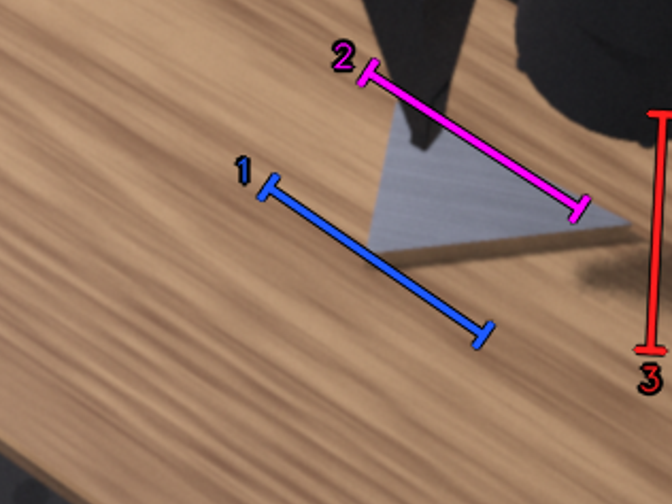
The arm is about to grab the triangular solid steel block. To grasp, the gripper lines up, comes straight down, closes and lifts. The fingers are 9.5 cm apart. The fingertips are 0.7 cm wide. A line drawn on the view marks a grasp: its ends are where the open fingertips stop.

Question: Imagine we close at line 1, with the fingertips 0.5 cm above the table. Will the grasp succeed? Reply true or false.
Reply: false
